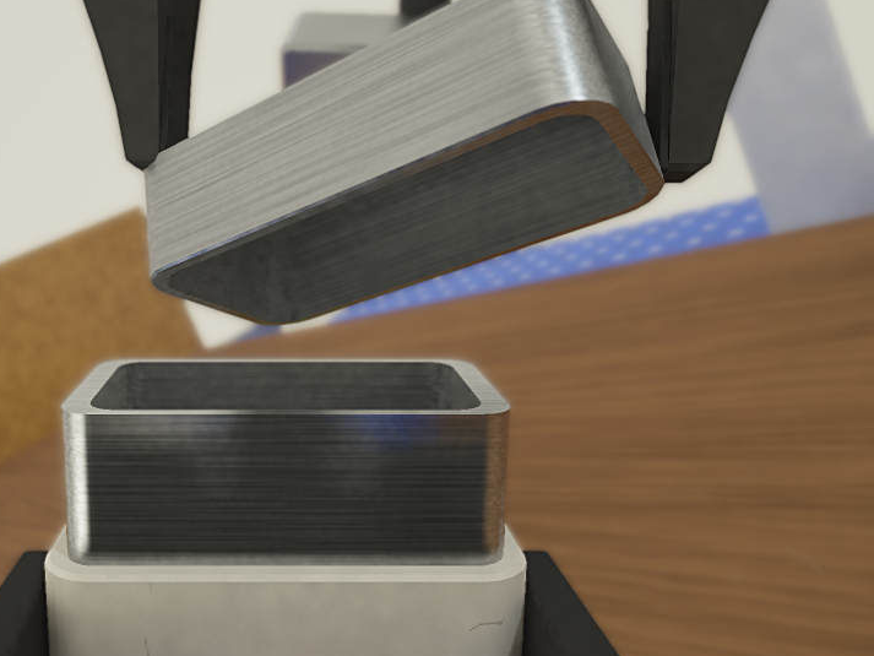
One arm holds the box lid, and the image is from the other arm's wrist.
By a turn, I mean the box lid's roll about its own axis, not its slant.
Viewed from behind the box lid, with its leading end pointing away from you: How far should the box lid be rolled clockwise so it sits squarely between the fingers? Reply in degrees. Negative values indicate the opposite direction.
-25.4
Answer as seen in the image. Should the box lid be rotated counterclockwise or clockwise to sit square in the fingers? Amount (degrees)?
clockwise, 25.4°
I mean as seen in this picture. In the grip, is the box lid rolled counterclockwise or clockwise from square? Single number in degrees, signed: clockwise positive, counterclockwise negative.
-25.4
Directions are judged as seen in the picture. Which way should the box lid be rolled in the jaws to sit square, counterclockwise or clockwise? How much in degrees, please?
clockwise, 25.4°
